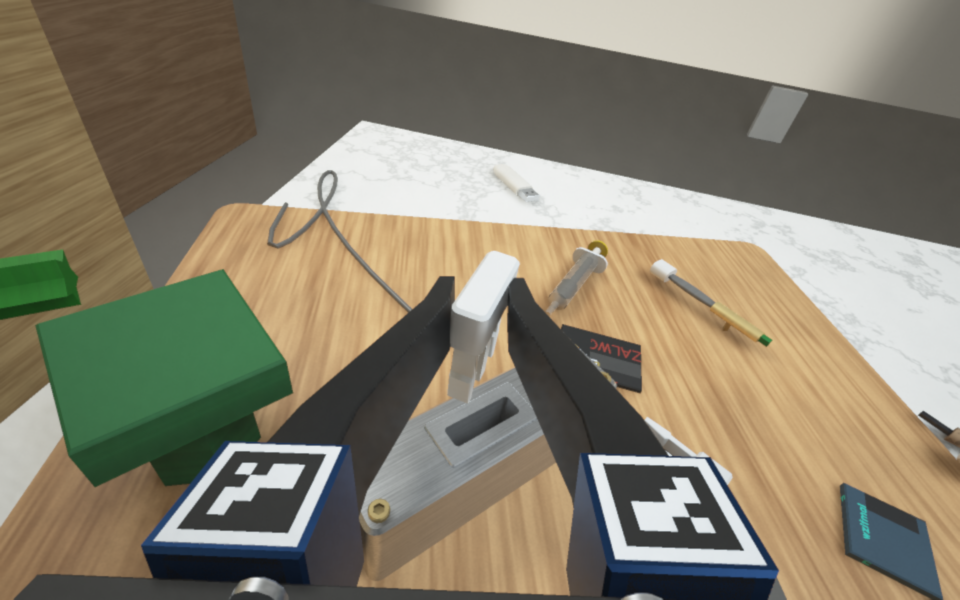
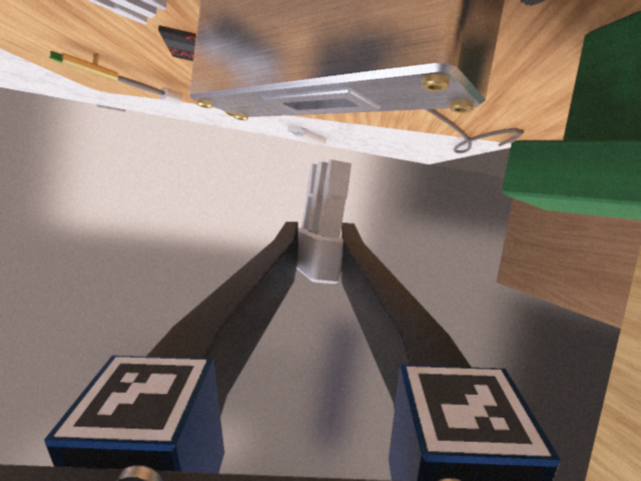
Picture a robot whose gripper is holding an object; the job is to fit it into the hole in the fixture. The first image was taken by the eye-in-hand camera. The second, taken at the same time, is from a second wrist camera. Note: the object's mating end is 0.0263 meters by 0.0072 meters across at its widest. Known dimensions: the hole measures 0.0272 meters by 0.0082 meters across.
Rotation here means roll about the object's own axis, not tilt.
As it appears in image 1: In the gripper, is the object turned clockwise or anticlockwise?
Clockwise
